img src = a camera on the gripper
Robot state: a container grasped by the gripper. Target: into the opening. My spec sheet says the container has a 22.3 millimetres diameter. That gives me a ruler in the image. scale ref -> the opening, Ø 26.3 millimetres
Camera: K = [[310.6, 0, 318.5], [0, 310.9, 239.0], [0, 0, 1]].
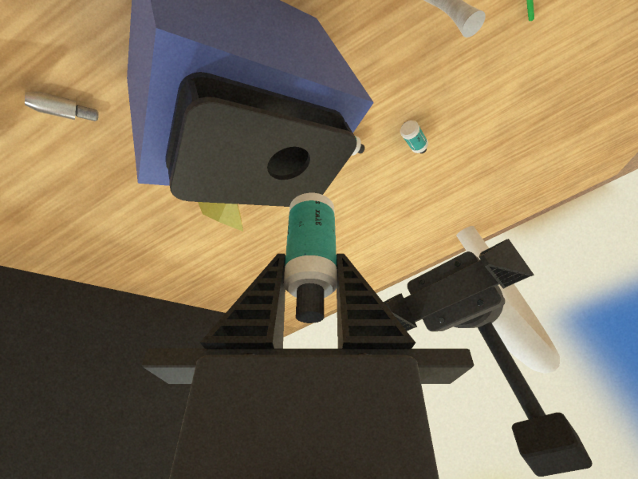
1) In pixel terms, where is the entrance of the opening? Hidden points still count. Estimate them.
[289, 164]

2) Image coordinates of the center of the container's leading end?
[312, 206]

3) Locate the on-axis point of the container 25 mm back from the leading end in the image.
[311, 246]

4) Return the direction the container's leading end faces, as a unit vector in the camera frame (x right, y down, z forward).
[0.00, -0.79, 0.61]

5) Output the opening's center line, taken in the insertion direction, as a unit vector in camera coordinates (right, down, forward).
[-0.34, -0.82, 0.45]

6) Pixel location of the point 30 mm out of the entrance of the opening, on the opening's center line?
[305, 203]

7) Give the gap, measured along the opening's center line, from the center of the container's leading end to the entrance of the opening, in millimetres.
39.0

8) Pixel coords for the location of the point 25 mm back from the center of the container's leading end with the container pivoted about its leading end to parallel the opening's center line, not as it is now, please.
[329, 247]

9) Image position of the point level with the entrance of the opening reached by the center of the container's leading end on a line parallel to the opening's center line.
[288, 152]

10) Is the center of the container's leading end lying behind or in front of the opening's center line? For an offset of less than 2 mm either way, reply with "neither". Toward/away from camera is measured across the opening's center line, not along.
in front

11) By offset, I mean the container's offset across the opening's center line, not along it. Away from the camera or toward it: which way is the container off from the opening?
toward

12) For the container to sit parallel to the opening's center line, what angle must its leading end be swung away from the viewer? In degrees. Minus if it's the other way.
-13

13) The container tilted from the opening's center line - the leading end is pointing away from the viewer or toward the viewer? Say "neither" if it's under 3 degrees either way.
away

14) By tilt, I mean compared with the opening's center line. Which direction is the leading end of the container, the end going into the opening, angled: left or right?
right

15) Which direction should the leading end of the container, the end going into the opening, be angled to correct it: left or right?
left
